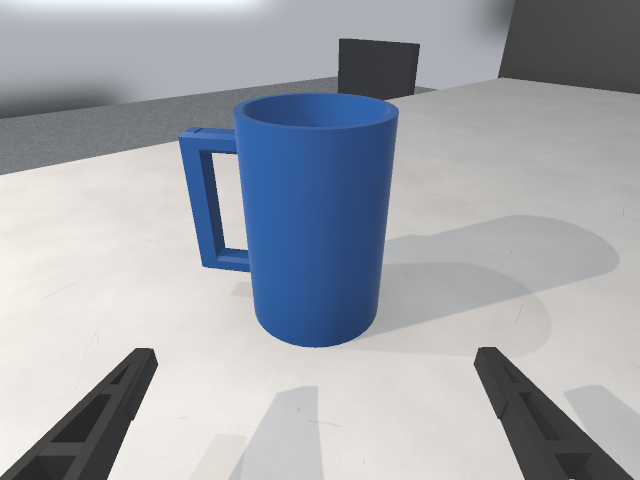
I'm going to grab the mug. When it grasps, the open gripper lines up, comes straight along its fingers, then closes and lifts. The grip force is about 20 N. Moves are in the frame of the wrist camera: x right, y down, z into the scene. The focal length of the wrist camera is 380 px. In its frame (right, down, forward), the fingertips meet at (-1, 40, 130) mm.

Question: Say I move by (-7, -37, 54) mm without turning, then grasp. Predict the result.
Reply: It's held firmly, and lifts cleanly.

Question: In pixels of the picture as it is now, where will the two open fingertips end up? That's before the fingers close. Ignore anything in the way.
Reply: (189, 244) and (415, 244)
